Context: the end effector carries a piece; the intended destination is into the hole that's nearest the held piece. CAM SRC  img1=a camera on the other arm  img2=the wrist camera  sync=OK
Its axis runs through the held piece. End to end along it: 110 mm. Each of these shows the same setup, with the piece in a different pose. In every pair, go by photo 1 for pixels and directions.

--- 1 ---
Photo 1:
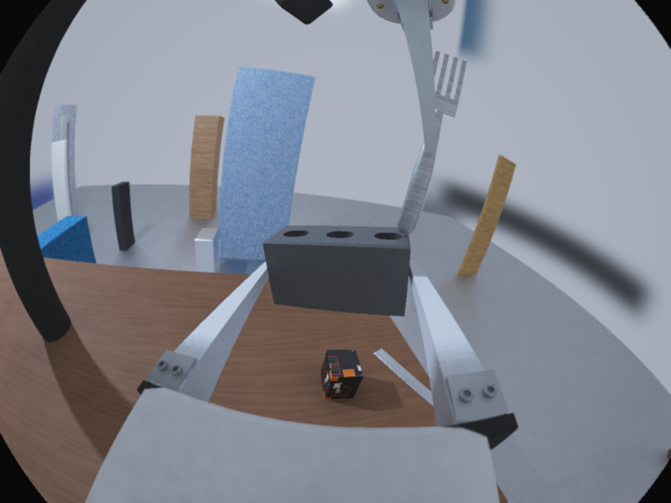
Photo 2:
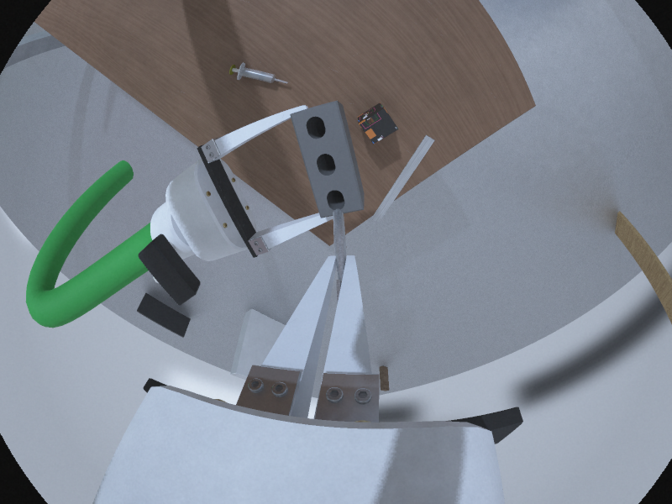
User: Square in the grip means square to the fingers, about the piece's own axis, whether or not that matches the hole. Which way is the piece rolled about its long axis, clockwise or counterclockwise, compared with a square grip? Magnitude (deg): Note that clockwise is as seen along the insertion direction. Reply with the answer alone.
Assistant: 10° counterclockwise
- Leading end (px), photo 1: (403, 233)
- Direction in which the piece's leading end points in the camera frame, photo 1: [-0.24, 0.90, 0.36]
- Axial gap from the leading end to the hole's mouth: 2 mm

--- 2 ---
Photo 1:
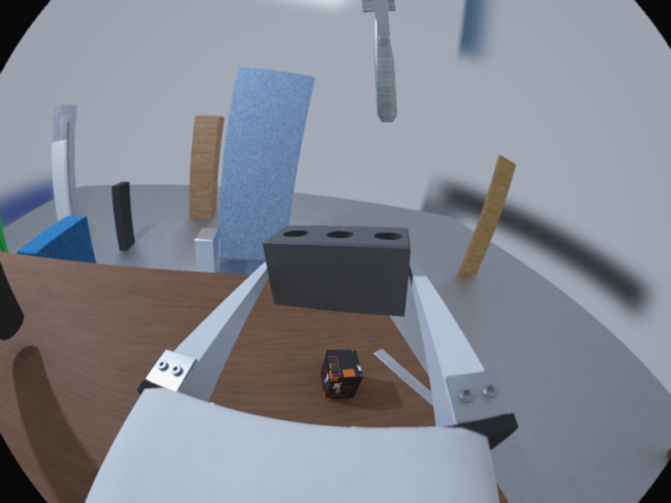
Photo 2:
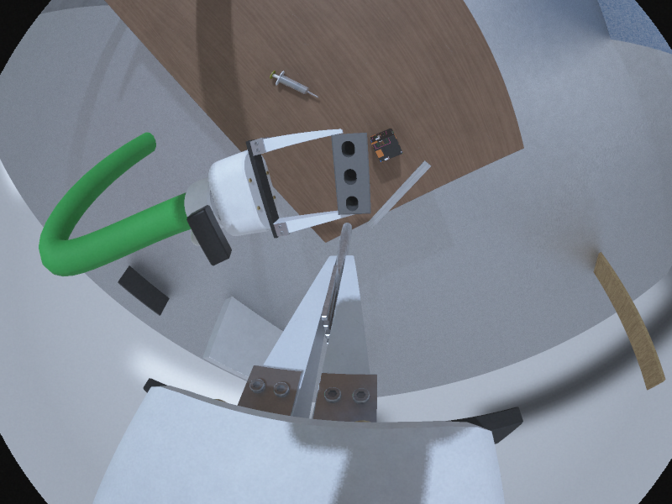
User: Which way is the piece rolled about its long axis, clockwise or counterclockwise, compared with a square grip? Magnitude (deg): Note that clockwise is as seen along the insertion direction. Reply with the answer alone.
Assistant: 0°
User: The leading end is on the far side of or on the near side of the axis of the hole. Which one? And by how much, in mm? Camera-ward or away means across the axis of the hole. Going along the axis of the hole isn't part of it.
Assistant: 1 mm to the far side
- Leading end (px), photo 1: (387, 121)
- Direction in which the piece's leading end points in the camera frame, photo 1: [0.04, 0.92, 0.38]
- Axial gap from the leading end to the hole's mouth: 64 mm

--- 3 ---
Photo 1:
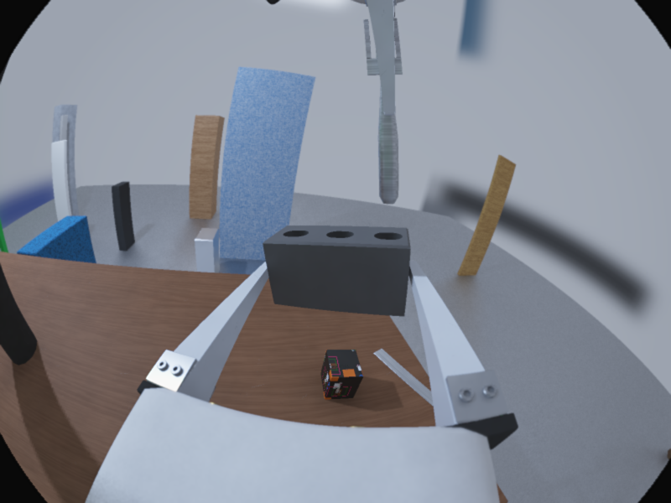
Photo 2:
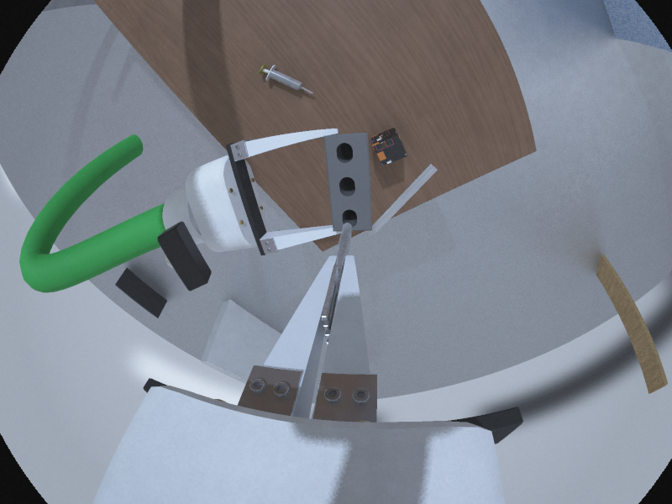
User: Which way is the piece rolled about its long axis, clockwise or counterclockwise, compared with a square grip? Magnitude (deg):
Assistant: 0°
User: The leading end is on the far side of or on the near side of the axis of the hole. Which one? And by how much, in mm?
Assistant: 0 mm
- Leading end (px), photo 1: (388, 203)
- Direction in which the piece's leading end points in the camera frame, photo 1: [0.04, 0.92, 0.38]
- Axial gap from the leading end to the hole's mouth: 19 mm

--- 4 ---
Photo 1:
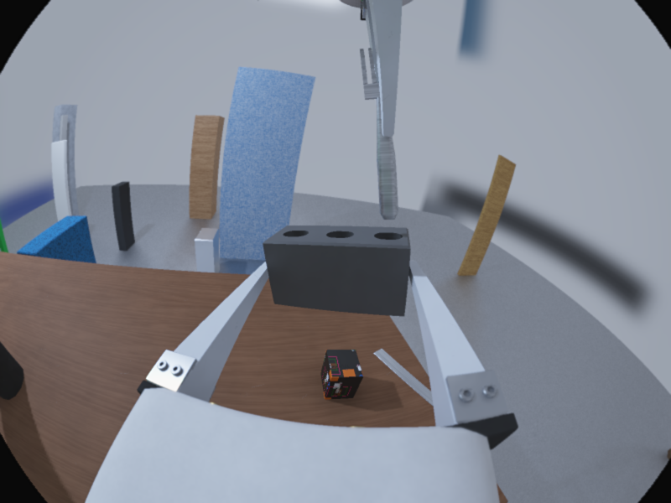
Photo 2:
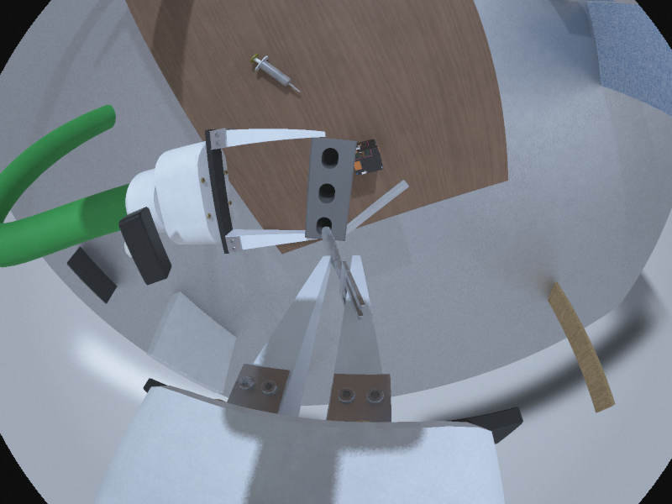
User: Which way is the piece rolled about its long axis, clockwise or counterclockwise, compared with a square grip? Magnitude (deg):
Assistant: 10° clockwise
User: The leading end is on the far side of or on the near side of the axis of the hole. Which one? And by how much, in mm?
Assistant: 2 mm to the far side
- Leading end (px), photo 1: (389, 219)
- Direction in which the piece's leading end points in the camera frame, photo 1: [0.06, 0.97, 0.22]
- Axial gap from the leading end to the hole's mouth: 9 mm

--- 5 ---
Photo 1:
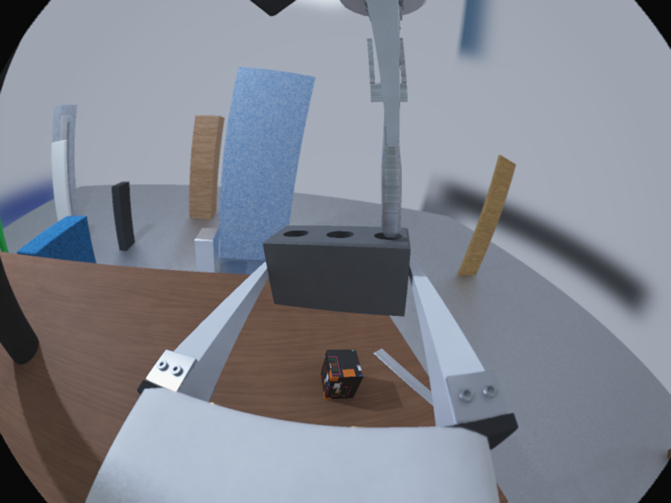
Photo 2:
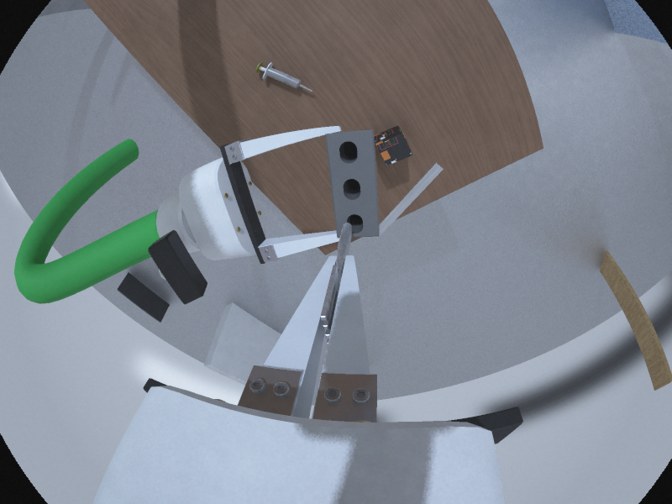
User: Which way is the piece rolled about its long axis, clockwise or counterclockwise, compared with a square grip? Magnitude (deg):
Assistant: 2° counterclockwise
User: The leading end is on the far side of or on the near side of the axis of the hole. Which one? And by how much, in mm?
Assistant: 6 mm to the near side
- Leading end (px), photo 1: (390, 236)
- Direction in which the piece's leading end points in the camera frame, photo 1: [0.04, 0.92, 0.38]
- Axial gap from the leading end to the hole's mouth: 2 mm
